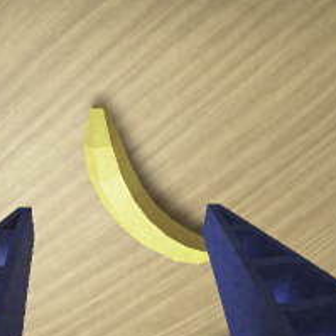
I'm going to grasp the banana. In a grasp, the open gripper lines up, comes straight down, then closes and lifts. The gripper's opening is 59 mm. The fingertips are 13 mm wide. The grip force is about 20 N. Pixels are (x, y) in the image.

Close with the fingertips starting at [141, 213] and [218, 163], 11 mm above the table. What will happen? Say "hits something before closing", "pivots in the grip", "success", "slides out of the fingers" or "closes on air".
hits something before closing
